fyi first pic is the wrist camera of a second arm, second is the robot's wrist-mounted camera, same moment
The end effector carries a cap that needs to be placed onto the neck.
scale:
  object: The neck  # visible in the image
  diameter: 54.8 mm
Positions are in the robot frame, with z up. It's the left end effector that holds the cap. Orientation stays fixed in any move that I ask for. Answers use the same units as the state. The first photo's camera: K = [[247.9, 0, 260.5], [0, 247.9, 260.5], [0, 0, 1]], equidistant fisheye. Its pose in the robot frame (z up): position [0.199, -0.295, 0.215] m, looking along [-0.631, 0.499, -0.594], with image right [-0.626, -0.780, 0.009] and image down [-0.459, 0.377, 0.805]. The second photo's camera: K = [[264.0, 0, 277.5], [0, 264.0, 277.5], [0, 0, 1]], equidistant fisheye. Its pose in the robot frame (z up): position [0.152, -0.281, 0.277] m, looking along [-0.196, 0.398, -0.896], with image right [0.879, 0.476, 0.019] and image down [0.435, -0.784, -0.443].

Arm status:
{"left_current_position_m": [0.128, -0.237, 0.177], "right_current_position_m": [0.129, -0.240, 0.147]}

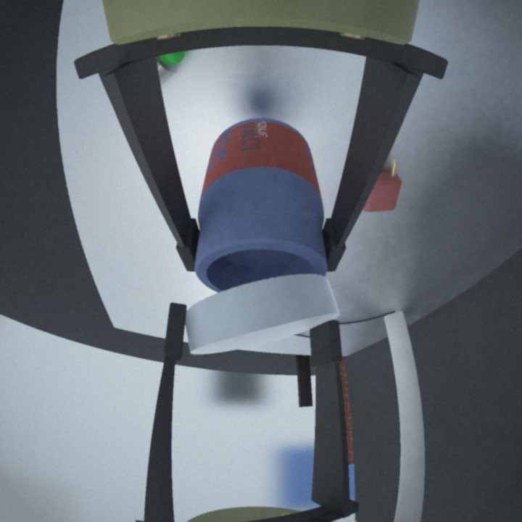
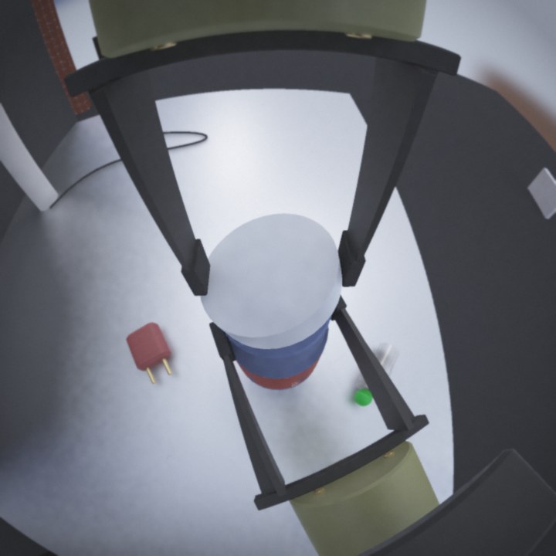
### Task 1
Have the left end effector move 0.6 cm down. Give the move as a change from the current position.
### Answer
[0.000, 0.000, -0.006]
